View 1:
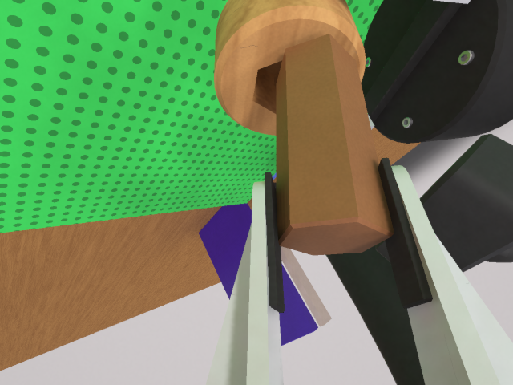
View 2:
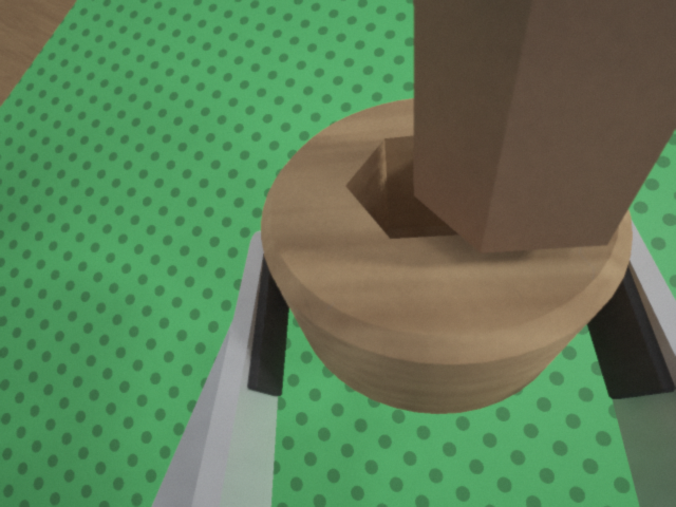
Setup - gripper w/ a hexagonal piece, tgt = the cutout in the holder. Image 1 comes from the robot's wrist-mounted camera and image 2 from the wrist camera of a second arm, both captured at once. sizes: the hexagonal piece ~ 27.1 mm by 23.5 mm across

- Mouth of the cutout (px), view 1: (286, 88)
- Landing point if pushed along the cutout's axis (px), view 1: (312, 66)
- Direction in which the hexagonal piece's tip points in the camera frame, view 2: [0.16, 0.67, 0.73]
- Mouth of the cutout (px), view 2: (430, 178)
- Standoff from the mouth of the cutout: 2.6 mm
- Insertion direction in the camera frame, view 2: [0.15, 0.60, 0.79]
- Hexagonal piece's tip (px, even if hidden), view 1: (313, 71)
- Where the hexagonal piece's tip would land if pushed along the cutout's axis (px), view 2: (508, 204)
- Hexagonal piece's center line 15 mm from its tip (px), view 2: (541, 80)
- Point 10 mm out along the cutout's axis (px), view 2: (434, 123)
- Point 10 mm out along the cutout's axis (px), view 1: (289, 108)

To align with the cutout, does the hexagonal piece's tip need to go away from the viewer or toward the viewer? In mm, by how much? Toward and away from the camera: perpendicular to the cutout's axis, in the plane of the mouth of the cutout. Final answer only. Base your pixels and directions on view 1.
Away, 6.4 mm

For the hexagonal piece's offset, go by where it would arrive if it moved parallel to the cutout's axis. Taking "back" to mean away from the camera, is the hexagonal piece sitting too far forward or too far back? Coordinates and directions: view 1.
too far forward

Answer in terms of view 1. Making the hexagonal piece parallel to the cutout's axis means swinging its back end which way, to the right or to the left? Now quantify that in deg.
Right, 5°

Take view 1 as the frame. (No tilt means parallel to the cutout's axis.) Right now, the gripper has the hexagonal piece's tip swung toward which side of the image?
Right
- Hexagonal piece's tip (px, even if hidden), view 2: (513, 190)
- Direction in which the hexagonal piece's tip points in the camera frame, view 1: [0.03, -0.88, 0.47]

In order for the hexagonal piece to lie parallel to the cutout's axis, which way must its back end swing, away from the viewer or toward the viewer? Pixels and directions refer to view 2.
Toward
